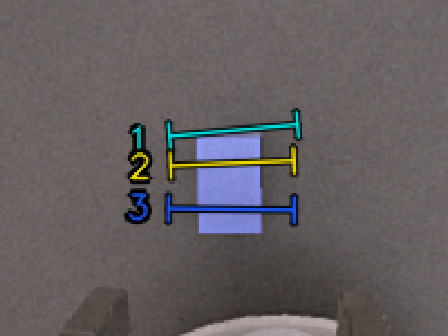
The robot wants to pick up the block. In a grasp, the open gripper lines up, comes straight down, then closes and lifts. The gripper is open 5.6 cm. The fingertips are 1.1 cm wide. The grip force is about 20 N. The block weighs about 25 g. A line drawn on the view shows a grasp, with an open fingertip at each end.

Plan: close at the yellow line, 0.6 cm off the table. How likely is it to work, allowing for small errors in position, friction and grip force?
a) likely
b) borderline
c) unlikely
a
